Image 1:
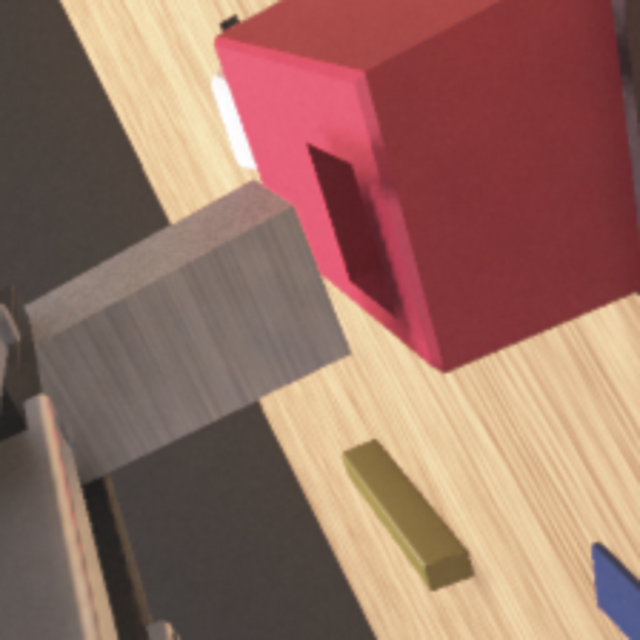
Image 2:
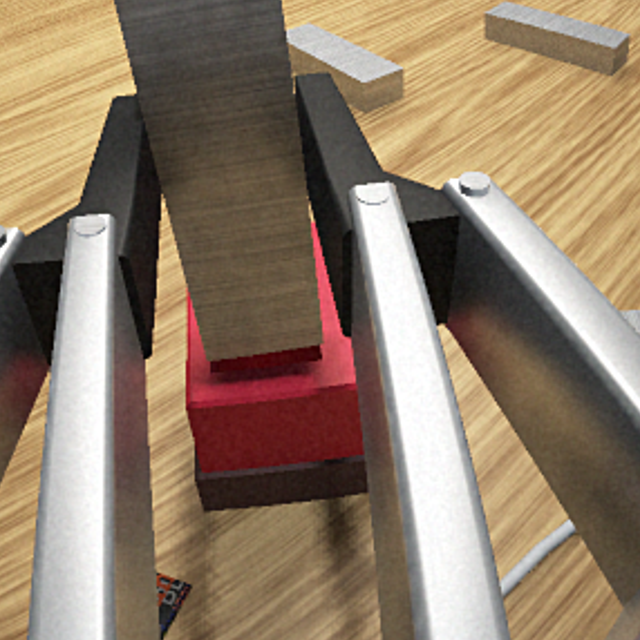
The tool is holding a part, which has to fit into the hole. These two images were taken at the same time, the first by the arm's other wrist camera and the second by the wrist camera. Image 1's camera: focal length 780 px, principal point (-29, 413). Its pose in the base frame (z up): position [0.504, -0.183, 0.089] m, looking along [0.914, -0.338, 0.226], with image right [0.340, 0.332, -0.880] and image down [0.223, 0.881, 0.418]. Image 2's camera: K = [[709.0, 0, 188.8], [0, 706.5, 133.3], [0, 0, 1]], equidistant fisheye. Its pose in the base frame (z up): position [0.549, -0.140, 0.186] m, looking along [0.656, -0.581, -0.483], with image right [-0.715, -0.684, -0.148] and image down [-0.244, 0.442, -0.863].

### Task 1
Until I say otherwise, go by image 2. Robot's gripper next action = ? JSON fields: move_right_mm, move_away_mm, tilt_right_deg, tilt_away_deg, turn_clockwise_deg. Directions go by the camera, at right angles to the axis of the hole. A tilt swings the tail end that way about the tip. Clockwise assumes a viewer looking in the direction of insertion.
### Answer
{"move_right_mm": -0.1, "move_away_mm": 4.5, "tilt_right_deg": 2, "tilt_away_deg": 1, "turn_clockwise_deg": 0}
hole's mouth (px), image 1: (350, 229)
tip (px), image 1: (302, 264)
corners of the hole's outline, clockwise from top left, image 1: (305, 141), (352, 164), (397, 319), (349, 281)
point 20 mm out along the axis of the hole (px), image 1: (237, 283)
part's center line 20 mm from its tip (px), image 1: (191, 322)
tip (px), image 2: (262, 326)
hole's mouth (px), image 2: (263, 340)
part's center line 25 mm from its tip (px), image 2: (248, 250)
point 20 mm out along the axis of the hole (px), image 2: (257, 285)
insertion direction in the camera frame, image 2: [0.15, 0.86, 0.48]
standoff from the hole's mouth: 10.1 mm
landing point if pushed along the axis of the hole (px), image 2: (265, 353)
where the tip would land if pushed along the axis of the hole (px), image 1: (362, 236)
